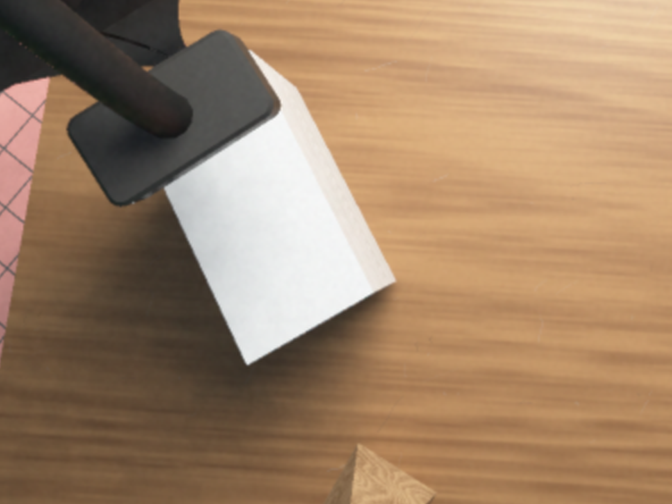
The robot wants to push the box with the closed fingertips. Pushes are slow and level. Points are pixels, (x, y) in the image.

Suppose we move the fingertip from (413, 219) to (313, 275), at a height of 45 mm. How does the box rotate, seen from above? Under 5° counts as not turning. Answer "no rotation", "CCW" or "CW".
CW

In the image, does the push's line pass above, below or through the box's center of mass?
Below it

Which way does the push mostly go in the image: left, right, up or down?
left
